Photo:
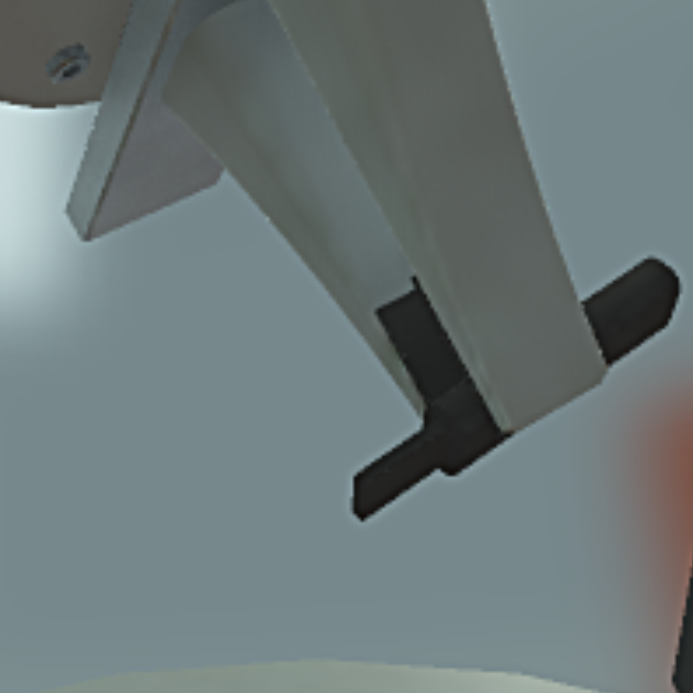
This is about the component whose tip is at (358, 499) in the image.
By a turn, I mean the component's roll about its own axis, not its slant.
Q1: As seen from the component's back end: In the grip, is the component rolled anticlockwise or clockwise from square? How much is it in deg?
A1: 30.9° clockwise

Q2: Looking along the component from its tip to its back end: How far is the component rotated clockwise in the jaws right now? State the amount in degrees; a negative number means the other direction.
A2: -30.9

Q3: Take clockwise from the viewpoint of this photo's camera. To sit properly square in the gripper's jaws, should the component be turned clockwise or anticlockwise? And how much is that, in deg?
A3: 30.9° clockwise

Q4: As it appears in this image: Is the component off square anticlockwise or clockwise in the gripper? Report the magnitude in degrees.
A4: 30.9° anticlockwise
